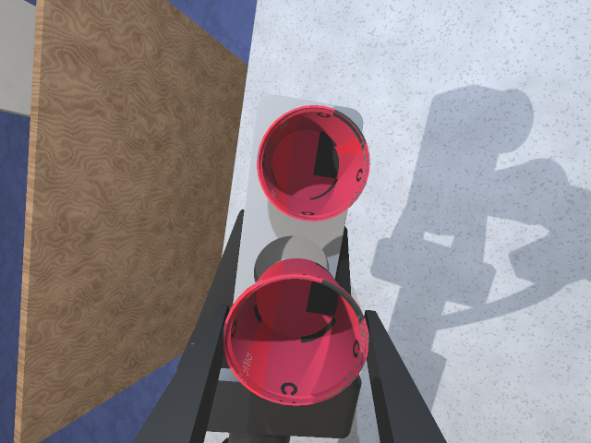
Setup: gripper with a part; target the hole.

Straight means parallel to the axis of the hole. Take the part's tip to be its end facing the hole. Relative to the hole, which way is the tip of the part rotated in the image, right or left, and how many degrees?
Right, 6 degrees

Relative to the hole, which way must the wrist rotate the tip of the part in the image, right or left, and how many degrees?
Left, 6 degrees

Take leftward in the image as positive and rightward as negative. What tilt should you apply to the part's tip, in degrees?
6°

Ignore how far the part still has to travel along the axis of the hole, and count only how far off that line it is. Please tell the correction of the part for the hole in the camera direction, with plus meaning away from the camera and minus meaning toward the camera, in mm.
-2.4 mm

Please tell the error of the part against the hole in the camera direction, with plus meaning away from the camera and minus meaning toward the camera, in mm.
+2.4 mm
